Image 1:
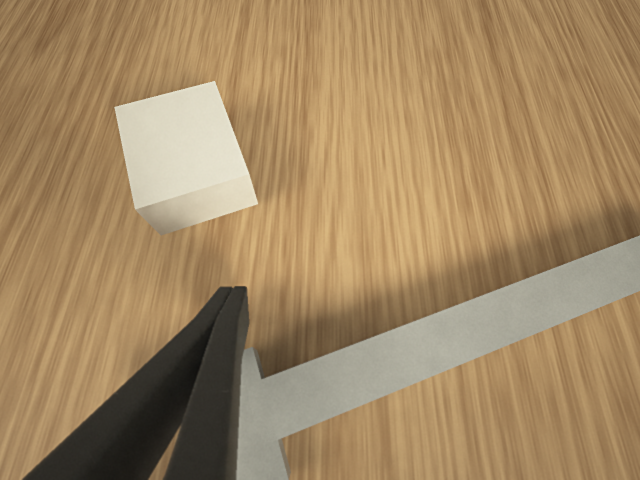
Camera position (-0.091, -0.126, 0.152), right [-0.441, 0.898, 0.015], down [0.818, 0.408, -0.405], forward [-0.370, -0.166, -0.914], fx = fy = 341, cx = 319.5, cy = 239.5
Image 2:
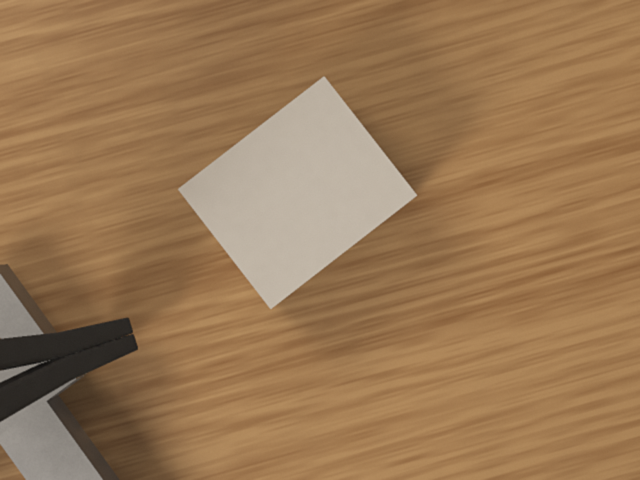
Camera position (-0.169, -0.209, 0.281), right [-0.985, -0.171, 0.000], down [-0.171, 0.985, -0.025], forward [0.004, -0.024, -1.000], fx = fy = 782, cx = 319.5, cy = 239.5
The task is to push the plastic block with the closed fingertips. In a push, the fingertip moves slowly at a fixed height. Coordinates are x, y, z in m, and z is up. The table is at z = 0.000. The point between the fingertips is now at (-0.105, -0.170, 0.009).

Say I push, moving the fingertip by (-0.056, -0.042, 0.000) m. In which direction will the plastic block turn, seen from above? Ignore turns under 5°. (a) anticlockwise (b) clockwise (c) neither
a

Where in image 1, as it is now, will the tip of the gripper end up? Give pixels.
(221, 170)
